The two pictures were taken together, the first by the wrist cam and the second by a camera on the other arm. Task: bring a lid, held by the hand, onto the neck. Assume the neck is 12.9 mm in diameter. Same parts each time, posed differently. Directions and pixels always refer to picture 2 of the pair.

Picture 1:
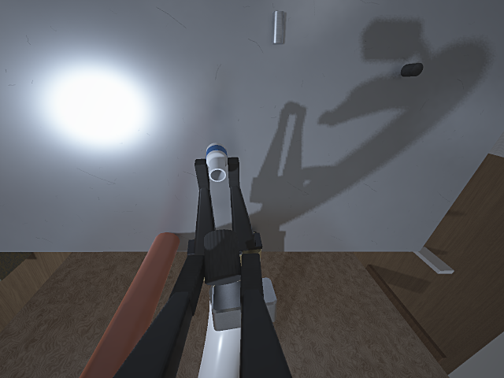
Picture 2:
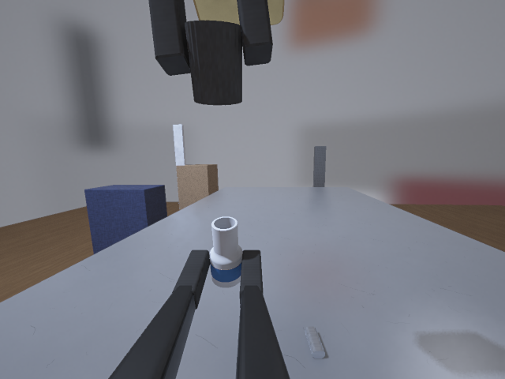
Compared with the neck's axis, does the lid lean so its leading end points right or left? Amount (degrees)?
1 degree right
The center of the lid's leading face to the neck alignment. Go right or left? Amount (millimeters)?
0.0 mm
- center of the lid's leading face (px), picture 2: (218, 101)
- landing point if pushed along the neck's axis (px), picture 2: (224, 223)

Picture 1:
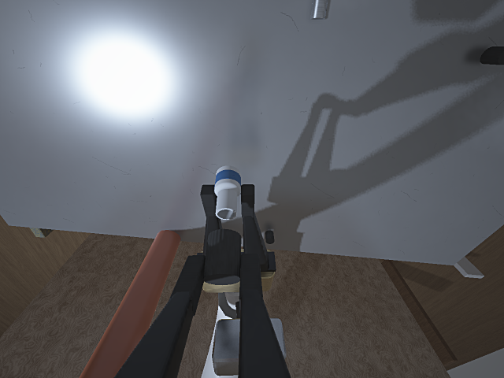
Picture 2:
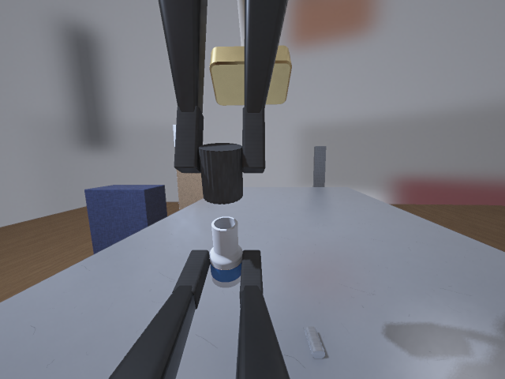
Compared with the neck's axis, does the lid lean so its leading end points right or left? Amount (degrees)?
0 degrees
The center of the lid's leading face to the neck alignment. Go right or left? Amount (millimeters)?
0.0 mm
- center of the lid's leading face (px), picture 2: (223, 195)
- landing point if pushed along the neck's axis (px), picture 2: (224, 222)
